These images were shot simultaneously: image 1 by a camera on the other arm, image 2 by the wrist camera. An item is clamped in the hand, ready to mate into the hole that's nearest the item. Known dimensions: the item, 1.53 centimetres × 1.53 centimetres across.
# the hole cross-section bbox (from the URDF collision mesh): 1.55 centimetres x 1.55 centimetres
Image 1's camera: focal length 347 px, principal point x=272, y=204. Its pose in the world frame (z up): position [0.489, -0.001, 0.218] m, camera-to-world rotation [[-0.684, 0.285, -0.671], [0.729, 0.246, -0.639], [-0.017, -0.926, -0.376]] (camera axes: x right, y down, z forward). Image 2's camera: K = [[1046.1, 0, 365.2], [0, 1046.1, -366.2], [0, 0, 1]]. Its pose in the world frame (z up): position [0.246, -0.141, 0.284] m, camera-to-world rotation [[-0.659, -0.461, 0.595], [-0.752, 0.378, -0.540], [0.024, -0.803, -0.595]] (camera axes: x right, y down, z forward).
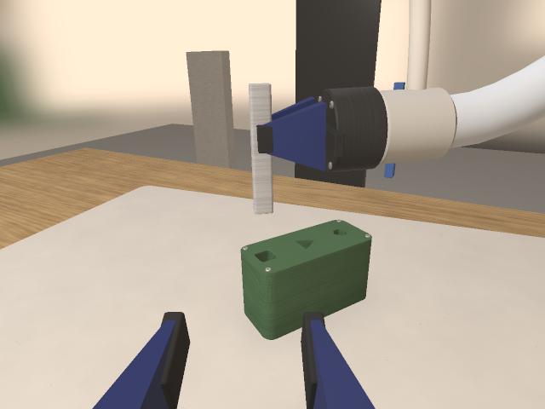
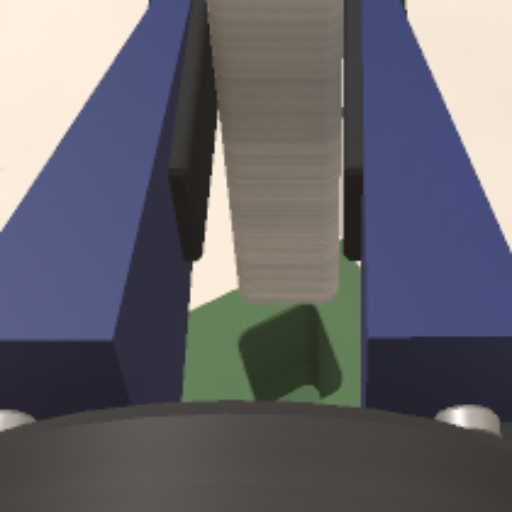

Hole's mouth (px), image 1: x=265, y=255
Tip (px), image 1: x=263, y=210
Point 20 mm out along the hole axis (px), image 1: x=265, y=234
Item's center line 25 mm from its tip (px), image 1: x=262, y=180
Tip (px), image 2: x=290, y=250
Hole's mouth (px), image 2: x=290, y=360
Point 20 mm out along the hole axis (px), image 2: x=287, y=314
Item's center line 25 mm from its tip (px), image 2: x=286, y=171
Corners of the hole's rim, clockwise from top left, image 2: x=234, y=336, x=313, y=297, x=346, y=385, x=264, y=429
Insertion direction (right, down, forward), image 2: [-0.02, 0.80, 0.60]
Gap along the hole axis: 42 mm
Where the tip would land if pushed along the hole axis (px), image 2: x=294, y=354
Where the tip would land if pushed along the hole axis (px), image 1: x=264, y=255

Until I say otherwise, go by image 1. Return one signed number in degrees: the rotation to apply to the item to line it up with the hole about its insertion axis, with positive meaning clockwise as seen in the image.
-24

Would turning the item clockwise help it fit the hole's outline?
No.

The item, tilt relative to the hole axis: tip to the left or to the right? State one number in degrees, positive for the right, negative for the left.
0

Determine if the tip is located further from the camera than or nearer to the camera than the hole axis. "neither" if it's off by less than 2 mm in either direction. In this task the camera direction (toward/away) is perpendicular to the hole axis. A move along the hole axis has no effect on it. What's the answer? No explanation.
neither
